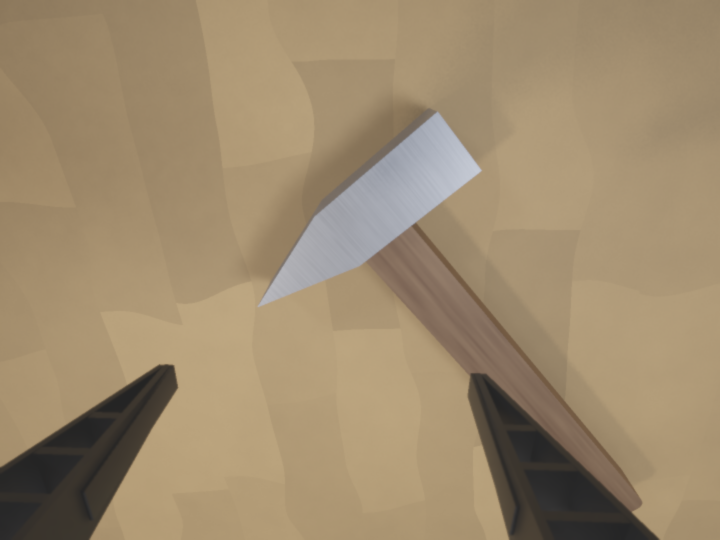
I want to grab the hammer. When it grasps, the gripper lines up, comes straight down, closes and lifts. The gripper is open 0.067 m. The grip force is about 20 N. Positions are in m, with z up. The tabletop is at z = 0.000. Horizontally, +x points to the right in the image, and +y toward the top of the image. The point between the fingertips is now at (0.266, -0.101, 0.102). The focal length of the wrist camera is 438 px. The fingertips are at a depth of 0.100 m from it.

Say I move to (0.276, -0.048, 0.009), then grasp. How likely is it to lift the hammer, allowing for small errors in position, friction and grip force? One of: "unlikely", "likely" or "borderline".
unlikely

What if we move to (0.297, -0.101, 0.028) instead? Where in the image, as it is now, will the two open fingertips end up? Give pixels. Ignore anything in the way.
(336, 260) and (512, 264)

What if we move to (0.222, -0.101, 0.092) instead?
(18, 349) and (281, 356)
